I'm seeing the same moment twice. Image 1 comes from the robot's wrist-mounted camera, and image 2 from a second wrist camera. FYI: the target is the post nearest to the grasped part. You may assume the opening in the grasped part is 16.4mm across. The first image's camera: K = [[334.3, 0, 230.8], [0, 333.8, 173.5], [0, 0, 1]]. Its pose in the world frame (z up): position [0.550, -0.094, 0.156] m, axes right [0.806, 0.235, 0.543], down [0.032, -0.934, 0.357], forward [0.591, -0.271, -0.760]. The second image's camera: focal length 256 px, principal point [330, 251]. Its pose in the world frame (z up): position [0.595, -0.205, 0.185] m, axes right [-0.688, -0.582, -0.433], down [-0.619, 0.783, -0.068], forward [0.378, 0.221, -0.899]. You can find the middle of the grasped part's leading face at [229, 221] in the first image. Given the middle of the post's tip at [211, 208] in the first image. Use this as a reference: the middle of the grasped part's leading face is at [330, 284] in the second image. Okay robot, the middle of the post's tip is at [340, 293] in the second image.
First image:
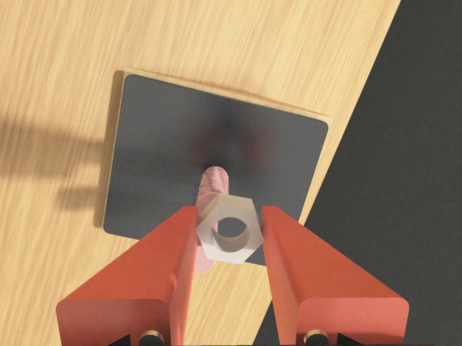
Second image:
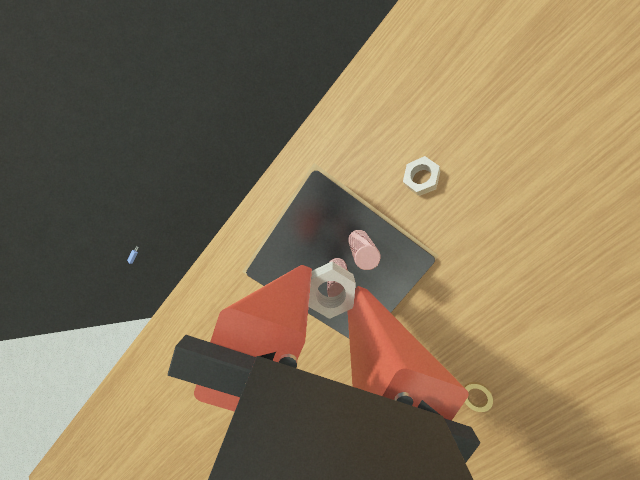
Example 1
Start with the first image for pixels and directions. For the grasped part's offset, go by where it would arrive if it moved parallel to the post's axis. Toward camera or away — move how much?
4.5 mm toward the camera.
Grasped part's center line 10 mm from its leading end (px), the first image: [230, 231]
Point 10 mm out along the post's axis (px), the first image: [210, 216]
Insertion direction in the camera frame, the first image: [-0.01, -0.28, 0.96]
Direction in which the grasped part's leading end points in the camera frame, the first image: [-0.01, -0.28, 0.96]
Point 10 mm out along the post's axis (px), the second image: [340, 300]
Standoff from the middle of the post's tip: 4.3 mm
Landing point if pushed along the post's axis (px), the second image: [330, 281]
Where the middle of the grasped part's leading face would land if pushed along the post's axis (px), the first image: [229, 217]
